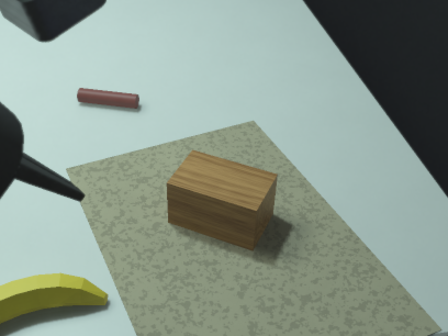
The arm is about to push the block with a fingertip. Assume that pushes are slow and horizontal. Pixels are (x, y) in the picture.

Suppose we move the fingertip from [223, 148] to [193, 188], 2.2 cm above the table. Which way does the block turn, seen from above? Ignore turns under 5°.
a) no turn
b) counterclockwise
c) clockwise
b
